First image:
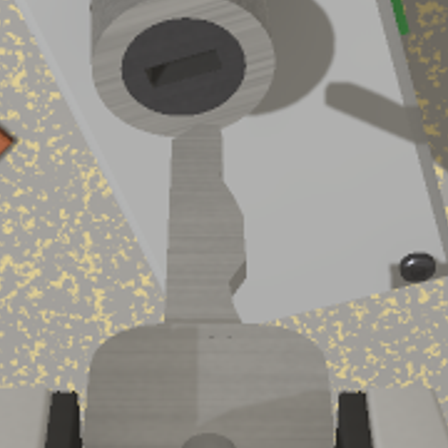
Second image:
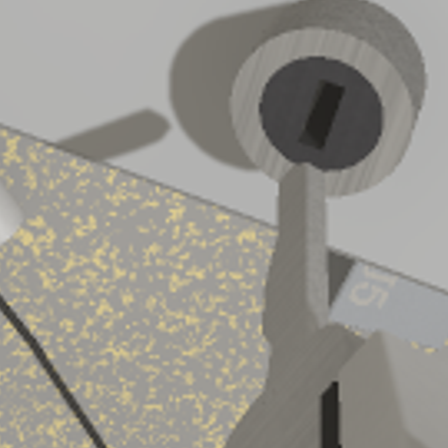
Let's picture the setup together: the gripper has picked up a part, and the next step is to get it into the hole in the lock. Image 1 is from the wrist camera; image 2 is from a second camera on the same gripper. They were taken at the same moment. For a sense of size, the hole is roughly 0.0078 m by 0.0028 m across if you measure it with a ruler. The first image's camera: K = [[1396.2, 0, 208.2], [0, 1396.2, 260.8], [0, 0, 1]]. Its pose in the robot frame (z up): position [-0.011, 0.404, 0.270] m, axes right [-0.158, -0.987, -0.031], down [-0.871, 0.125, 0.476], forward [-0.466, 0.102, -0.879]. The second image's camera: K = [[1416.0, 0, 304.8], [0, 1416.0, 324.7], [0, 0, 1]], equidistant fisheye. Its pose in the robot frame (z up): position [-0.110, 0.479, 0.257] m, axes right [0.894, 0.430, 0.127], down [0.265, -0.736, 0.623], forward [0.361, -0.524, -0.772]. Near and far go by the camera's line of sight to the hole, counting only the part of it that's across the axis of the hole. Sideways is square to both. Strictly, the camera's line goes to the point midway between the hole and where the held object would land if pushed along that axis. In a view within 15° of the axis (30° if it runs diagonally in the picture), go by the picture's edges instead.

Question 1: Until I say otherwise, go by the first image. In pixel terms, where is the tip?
(208, 133)

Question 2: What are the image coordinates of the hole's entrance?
(183, 68)

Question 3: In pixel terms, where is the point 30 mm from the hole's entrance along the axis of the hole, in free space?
(203, 278)

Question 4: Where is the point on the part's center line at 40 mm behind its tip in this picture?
(208, 402)

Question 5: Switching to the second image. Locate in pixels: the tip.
(294, 178)

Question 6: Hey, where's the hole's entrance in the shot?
(321, 115)

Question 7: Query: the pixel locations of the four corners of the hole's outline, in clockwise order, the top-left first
(319, 78), (345, 87), (322, 151), (297, 141)

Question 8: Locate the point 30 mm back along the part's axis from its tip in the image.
(292, 366)

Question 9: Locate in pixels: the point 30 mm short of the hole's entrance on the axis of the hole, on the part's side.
(256, 258)

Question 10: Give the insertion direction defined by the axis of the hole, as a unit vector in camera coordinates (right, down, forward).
[0.20, -0.54, 0.82]

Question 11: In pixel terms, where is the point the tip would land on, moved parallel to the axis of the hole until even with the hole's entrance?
(316, 131)

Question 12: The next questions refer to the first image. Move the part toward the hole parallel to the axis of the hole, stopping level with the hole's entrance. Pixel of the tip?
(201, 62)

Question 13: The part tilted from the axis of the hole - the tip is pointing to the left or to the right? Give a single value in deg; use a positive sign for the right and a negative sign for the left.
3

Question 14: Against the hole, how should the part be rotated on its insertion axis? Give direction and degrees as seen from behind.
Anticlockwise 18°

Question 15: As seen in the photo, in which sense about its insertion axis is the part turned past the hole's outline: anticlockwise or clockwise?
clockwise

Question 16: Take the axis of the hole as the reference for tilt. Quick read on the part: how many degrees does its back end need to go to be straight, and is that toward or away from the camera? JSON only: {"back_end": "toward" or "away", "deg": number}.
{"back_end": "away", "deg": 11}

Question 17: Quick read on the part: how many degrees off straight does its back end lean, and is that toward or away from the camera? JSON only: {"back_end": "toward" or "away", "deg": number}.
{"back_end": "toward", "deg": 11}
